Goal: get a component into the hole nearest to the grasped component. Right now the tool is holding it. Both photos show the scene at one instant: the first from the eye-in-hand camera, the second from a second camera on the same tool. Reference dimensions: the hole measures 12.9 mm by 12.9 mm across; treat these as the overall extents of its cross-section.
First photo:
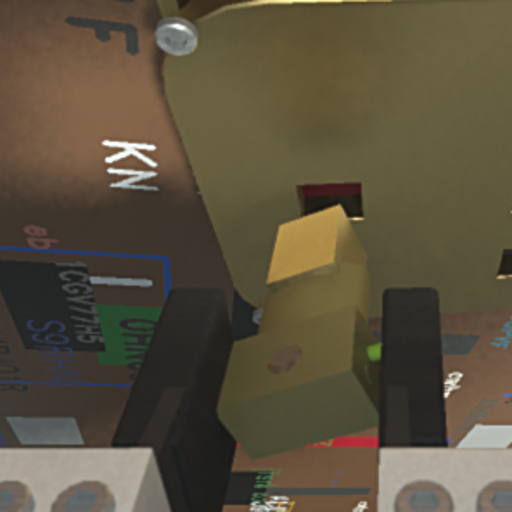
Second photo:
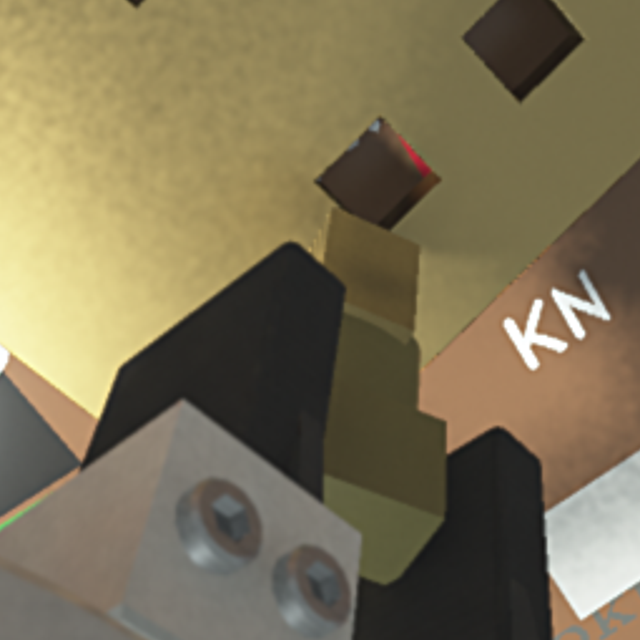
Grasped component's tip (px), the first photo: [324, 239]
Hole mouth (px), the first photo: [331, 202]
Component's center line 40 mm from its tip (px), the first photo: [302, 395]
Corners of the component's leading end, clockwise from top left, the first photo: [282, 224], [339, 204], [365, 253], [309, 271]
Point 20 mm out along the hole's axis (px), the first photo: [332, 287]
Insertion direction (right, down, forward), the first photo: [-0.06, -0.86, 0.51]
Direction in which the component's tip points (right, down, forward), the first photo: [0.00, -0.60, 0.80]
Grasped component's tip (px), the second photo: [356, 258]
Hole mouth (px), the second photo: [379, 180]
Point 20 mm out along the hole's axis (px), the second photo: [408, 218]
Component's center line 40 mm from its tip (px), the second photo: [324, 487]
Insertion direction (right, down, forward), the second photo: [-0.25, -0.32, 0.91]
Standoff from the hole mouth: 14.5 mm
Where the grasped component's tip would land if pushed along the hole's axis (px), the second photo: [340, 228]
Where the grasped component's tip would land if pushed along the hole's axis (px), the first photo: [323, 177]

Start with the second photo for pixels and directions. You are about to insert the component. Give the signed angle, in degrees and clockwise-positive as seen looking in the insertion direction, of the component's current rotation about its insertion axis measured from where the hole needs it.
-22°

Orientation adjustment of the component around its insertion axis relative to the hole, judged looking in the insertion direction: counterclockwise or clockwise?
clockwise

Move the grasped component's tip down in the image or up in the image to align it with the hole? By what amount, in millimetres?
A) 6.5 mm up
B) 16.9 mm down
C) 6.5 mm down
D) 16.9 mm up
A

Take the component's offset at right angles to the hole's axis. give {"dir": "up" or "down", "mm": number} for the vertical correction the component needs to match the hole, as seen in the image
{"dir": "up", "mm": 6.5}

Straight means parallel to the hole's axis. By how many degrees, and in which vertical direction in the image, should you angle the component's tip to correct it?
18° down

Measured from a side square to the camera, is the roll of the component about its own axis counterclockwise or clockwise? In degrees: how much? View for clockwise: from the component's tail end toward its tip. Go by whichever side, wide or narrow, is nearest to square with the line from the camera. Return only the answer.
Clockwise, 19°

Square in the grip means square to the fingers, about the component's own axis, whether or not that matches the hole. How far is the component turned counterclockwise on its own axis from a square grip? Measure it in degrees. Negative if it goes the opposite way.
22

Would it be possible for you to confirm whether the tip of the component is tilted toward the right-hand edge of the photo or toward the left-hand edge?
It is tilted toward the right-hand edge.

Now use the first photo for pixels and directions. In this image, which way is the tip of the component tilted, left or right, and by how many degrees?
Right, 5 degrees

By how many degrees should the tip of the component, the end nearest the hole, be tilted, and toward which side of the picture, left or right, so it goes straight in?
5° to the left
